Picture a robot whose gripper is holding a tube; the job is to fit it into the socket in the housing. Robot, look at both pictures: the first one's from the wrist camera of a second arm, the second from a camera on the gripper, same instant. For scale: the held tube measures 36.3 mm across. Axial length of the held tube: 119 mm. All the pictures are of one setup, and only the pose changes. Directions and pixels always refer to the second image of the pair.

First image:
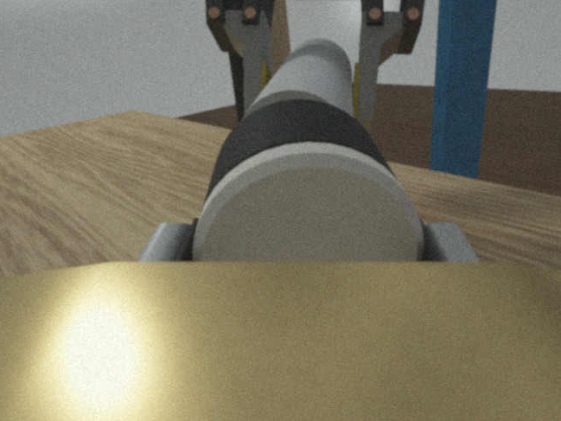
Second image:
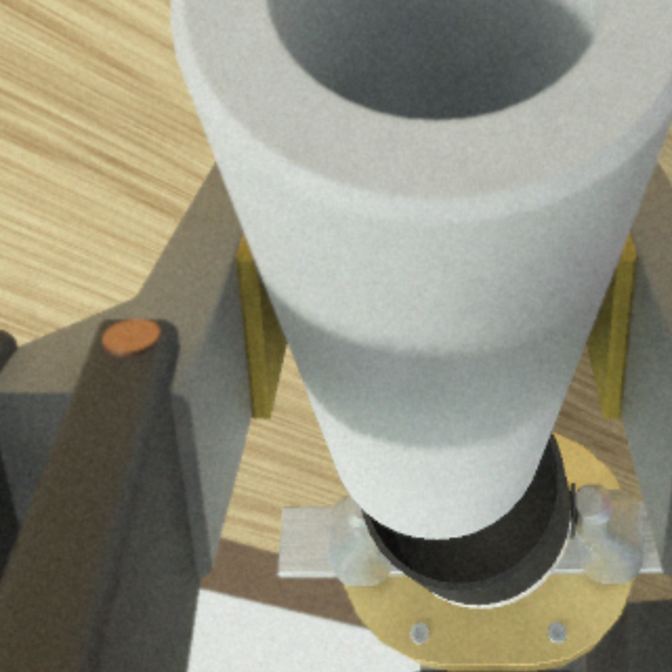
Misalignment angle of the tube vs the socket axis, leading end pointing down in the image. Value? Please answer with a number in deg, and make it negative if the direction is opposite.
0
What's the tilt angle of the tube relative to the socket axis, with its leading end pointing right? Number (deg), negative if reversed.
-9
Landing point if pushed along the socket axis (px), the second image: (460, 465)
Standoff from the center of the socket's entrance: 30 mm

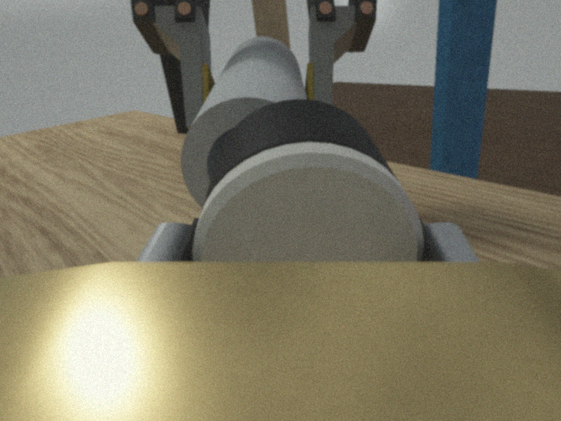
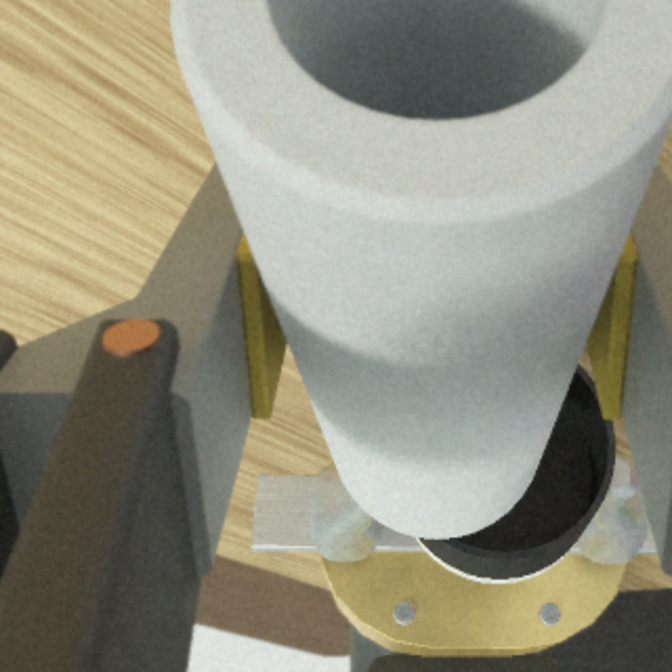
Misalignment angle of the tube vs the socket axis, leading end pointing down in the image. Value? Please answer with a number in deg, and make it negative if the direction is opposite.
0
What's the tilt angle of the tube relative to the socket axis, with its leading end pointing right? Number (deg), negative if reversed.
-1
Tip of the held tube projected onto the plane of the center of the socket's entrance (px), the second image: (437, 442)
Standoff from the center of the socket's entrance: 10 mm
